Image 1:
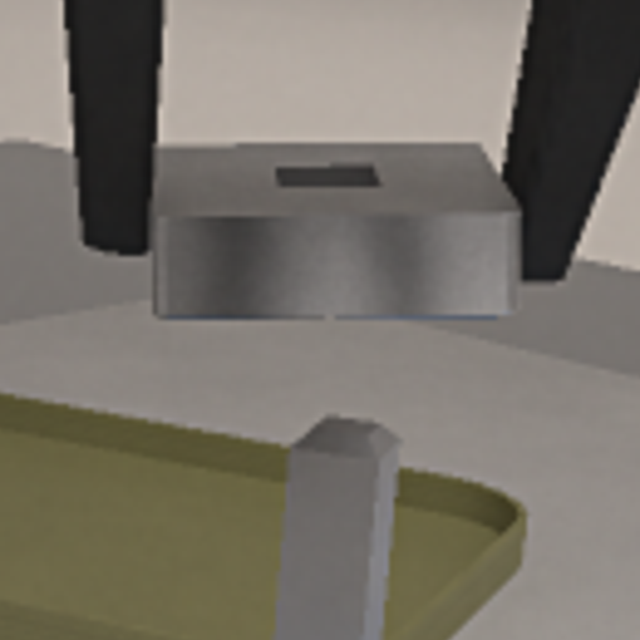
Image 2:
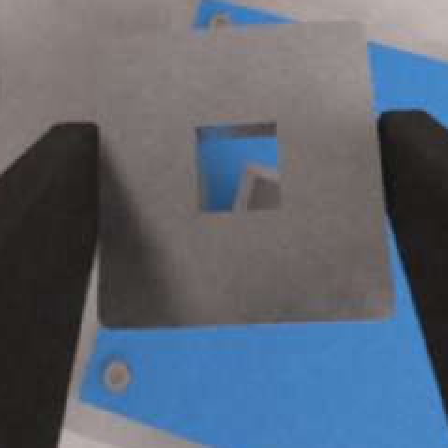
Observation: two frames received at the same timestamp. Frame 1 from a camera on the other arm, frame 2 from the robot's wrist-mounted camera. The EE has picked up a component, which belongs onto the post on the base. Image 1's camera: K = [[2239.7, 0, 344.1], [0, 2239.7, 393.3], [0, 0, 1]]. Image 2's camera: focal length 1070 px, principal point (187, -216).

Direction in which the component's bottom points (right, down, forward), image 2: [0.14, 0.46, 0.88]
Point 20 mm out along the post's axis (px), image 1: (364, 227)

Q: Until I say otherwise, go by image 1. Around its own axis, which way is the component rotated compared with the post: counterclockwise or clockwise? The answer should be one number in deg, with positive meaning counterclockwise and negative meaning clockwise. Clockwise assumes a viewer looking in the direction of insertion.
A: 18
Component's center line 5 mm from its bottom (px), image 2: (241, 172)
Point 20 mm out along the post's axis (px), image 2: (271, 172)

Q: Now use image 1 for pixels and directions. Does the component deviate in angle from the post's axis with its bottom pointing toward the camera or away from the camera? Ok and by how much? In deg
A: Away, 3°

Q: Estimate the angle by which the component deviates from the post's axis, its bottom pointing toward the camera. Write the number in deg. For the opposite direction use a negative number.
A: -3
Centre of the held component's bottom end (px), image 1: (327, 273)
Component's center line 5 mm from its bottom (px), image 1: (327, 223)
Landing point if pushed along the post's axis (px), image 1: (314, 422)
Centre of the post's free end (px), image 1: (347, 425)
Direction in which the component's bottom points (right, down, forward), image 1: [0.00, 0.95, 0.30]
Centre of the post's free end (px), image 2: (269, 200)

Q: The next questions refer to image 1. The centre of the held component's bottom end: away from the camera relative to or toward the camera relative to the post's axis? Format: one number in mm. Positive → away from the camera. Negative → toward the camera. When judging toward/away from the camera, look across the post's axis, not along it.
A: 0.0
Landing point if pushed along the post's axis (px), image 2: (245, 199)
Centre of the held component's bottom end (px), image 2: (244, 178)

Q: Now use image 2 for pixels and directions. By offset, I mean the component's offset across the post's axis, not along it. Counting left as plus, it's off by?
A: 3.3 mm

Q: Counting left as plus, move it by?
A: -3.3 mm
